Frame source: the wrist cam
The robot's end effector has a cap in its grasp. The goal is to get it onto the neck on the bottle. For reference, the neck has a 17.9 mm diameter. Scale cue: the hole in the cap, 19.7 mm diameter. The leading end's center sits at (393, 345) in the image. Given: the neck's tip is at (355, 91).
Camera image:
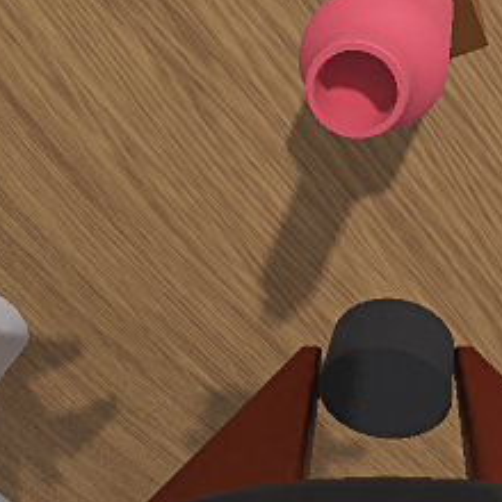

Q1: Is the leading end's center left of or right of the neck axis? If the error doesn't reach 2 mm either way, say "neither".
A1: right

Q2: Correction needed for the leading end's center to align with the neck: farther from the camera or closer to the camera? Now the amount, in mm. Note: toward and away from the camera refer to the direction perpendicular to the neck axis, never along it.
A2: 43.4 mm closer

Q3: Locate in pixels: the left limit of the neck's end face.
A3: (305, 78)

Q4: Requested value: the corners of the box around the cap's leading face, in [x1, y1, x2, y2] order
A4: [332, 297, 454, 388]

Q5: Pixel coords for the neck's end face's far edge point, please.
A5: (344, 137)

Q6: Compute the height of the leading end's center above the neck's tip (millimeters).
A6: 10.6

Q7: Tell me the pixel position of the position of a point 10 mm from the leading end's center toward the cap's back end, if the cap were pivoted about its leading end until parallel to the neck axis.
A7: (386, 382)

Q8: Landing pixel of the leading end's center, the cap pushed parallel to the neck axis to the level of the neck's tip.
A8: (398, 311)

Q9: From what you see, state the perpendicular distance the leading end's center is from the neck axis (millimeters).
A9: 47.3
